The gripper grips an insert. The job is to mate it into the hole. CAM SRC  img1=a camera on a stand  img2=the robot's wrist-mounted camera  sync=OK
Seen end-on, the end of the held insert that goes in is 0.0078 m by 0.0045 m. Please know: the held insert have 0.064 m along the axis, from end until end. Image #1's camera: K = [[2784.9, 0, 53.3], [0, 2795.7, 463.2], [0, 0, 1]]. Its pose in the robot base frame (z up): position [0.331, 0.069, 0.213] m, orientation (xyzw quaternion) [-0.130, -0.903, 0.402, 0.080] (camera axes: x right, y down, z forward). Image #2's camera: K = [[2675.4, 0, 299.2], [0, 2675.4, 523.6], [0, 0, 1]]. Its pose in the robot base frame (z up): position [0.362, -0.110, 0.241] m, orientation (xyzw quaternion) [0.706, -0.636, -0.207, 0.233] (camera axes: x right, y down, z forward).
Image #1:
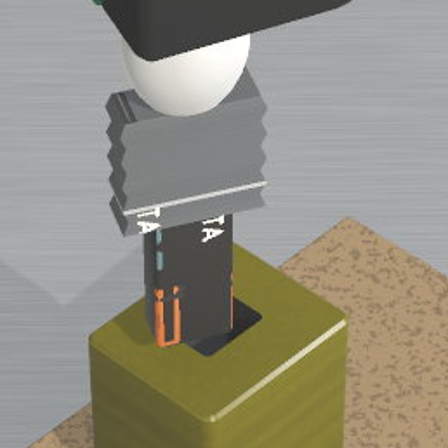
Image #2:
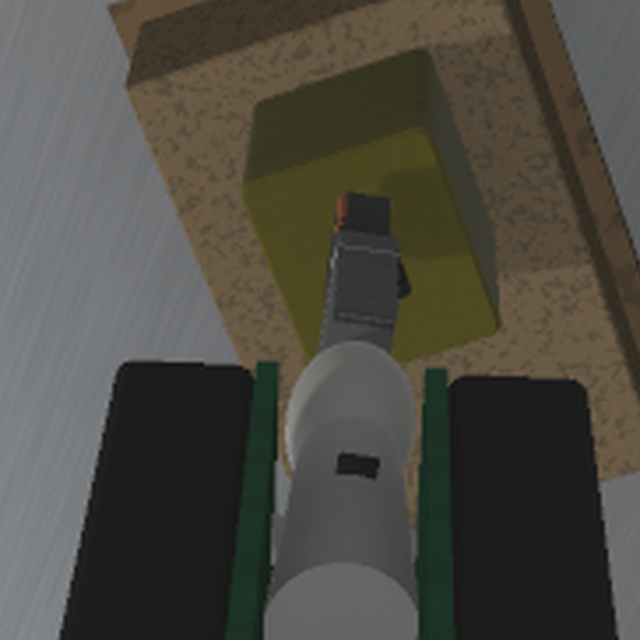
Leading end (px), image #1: [189, 325]
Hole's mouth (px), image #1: [218, 325]
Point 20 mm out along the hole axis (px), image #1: [218, 170]
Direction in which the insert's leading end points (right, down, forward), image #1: [0.04, 0.69, 0.72]
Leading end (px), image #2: [358, 234]
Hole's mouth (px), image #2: [372, 262]
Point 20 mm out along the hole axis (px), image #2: [368, 365]
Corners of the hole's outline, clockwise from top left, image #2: [329, 229], [383, 212], [414, 294], [361, 311]
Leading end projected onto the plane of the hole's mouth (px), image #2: [359, 222]
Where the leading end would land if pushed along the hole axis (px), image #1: [189, 344]

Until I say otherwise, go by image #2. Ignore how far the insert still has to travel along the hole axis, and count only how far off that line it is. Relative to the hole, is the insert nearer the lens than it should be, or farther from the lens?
Nearer

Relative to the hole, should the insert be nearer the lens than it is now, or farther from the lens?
Farther

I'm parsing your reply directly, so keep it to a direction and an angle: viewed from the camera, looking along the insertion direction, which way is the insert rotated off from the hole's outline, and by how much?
clockwise 29°

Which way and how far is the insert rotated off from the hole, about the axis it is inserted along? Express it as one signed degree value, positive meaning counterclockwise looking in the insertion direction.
-29°

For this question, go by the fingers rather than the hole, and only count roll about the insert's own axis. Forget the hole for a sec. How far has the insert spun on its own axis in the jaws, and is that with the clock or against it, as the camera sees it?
7 degrees with the clock
